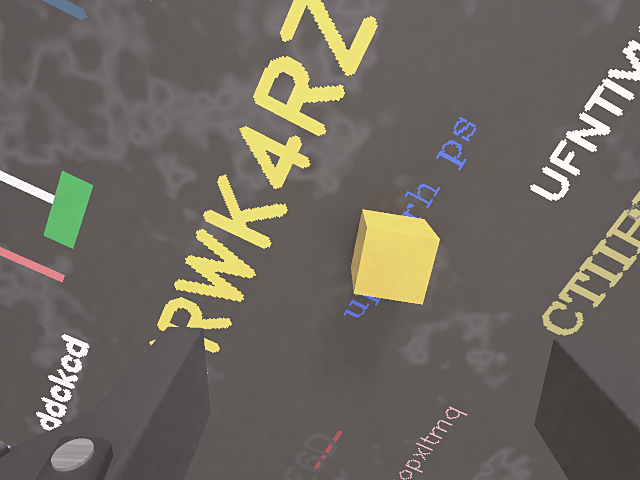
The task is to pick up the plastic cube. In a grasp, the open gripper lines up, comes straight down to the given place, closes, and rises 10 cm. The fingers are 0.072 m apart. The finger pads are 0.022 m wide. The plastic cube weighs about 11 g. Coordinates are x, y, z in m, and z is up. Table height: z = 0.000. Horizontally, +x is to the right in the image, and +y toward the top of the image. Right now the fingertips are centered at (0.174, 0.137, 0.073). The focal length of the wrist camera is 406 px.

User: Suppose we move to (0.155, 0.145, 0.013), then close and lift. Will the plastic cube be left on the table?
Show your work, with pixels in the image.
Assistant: Open fingertips: (202, 247) and (408, 252)
Their height above the table: 0.013 m
Way in: a finger hits the plastic cube at (415, 234).
Answer: Yes
